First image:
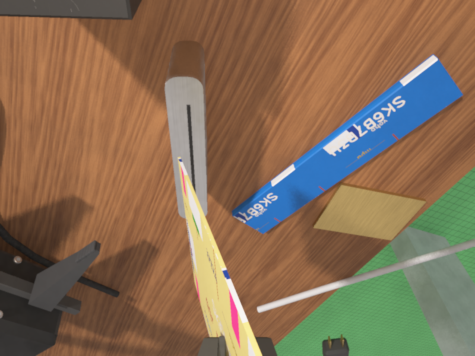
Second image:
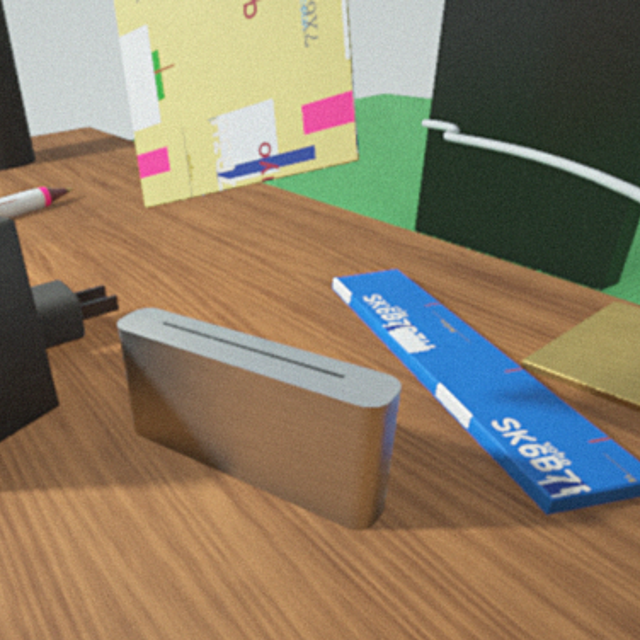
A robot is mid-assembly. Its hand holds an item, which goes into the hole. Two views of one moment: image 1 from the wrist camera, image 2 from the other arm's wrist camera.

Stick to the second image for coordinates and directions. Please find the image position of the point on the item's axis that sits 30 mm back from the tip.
(220, 30)
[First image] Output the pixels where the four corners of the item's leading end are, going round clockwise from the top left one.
(178, 160), (180, 160), (196, 278), (194, 279)
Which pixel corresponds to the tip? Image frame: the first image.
(188, 225)
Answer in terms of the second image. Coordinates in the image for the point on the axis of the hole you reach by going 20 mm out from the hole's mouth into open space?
(241, 270)
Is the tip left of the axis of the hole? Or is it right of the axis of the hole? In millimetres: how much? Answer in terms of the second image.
0.0 mm
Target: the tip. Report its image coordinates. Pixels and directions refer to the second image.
(238, 187)
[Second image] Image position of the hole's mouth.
(244, 347)
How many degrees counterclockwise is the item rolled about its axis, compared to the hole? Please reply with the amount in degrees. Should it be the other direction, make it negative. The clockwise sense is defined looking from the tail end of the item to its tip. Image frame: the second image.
2
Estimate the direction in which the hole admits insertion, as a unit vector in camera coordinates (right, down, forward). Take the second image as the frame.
[0.07, 0.82, 0.57]
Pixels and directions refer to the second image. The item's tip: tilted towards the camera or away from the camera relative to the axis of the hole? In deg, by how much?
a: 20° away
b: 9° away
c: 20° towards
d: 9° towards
c
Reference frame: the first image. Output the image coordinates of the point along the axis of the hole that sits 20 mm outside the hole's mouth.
(190, 189)
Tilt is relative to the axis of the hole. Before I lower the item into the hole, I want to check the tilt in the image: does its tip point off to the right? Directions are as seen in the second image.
Yes
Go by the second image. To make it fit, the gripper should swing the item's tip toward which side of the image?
Left
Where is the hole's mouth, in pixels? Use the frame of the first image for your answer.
(191, 158)
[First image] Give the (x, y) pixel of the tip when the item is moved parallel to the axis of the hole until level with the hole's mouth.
(191, 158)
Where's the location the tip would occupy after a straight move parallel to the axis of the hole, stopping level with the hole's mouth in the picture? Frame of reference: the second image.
(244, 347)
